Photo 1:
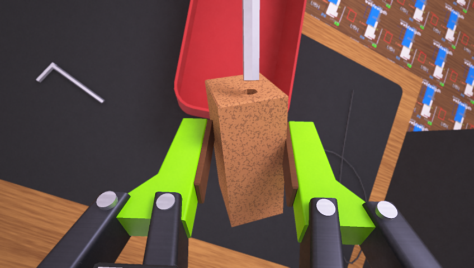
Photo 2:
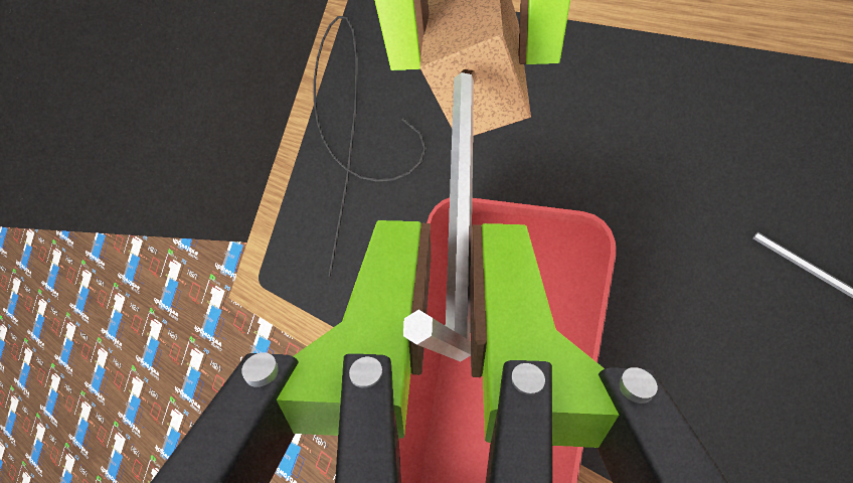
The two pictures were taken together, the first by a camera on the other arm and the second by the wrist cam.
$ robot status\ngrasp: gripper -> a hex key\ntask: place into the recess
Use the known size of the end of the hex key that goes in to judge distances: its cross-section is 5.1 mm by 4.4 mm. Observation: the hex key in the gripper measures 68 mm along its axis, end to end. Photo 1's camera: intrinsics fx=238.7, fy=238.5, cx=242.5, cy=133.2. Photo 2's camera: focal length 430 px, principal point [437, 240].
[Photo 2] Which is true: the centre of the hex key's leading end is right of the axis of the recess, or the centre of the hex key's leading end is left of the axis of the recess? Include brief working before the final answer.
Tip at [463, 78], recess at [467, 78]
Gap along the axis ≈ 4.6 mm
Pushed straight in, it lands at [464, 68]
Its miss has a component of 3.3 px left
Scale that way ≈ 3.9 px/mm
Offset = 3.3 / 3.9 = 0.8 mm
Answer: Left
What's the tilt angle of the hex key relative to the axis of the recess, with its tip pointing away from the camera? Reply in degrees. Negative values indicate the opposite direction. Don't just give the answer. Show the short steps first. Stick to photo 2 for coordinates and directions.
If it were straight, the hex key would be seen about 33° from end-on
It's seen about 49° from end-on
Its rear end leans 49 - 33 = 16° farther from the camera, so its tip points closer to the camera
Answer: -16
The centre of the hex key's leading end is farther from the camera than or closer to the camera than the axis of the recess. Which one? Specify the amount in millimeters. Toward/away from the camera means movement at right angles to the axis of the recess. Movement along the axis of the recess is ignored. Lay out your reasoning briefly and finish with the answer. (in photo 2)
Photo 2: tip at [463, 78], recess at [467, 78]
Photo 1: tip at [251, 80], recess at [249, 91]
Let g be the gap along the axis, d the offset away from photo 2's camera, and s the offset to the right in photo 2
s ≈ -0.9 mm
In photo 2 it looks 0.1 mm out along the axis: 0.55 g + 0.84 d + 0.01 s = 0.1
In photo 1 it looks 3.2 mm out along the axis: 0.93 g + 0.36 d + 0.03 s = 3.2
Solving: g = 4.6 mm, d = -2.9 mm
Answer: Closer, 2.9 mm
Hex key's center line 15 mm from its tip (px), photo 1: [250, 27]
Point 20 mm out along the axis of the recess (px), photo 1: [246, 24]
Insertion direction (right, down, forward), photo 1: [0.05, 0.85, 0.52]
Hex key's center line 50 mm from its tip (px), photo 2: [459, 272]
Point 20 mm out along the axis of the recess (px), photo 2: [467, 128]
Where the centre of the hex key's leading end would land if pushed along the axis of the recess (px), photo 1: [251, 95]
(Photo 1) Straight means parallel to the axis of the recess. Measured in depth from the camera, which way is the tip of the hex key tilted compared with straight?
Toward the camera
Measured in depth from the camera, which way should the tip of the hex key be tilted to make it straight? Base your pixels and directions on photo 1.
Away from the camera
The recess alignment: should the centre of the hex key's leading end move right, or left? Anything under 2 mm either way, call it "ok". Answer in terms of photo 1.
ok
